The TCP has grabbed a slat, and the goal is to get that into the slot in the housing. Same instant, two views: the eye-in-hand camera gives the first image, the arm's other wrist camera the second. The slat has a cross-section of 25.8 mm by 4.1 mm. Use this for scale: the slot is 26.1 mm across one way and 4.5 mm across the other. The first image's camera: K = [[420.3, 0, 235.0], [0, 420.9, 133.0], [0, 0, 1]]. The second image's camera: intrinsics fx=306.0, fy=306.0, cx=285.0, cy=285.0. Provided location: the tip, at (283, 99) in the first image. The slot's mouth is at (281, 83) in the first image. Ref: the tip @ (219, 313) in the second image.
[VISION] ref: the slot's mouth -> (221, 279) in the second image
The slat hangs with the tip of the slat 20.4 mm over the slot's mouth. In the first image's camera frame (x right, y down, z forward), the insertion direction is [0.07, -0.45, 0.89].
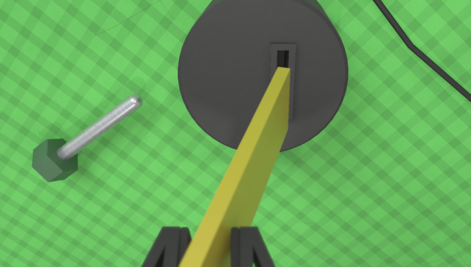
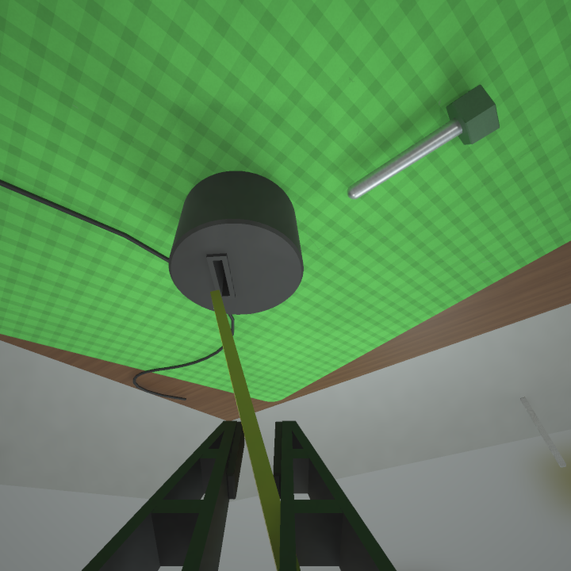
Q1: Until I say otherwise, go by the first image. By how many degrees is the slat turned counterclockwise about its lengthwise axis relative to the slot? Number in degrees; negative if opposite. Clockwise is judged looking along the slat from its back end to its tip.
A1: -1
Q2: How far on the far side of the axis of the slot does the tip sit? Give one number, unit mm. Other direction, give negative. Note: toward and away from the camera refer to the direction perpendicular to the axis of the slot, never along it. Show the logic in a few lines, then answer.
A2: The first image: tip at (283, 99), slot at (281, 83)
The second image: tip at (219, 313), slot at (221, 279)
Let g be the gap along the axis, d the offset away from the first image's camera, and s the offset to the right in the first image
s ≈ 0.1 mm
In the first image it looks 5.7 mm out along the axis: 0.34 g + 0.94 d = 5.7
In the second image it looks 15.7 mm out along the axis: 0.73 g - 0.65 d + 0.23 s = 15.7
Solving: g = 20.3 mm, d = -1.3 mm
Answer: -1.3
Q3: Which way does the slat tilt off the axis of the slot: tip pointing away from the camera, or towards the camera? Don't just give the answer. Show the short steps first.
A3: Tip at (283, 99)
50 mm back along its center line: (237, 206)
If it were straight, that would be at (289, 177)
The difference has a component of 33.3 px away from the camera
At about 3.31 px/mm, that's 33.3 / 3.31 = 10.1 mm
Its back end leans asin(10.1 / 50) = 12° that way, so its tip points towards the camera
Answer: towards
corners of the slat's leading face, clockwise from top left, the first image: (278, 66), (290, 68), (288, 129), (277, 127)
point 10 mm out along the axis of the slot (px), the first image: (282, 92)
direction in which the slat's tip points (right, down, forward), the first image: [0.32, -0.62, 0.71]
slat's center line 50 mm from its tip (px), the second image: (242, 400)
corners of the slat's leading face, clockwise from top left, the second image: (209, 291), (219, 289), (228, 332), (219, 334)
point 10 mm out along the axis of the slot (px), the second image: (220, 294)
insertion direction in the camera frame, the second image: [-0.07, -0.74, 0.67]
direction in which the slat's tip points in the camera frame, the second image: [-0.32, -0.52, 0.79]
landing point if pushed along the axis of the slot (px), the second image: (222, 281)
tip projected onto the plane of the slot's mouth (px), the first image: (281, 79)
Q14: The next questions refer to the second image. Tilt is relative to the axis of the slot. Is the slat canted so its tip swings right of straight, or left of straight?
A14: Left
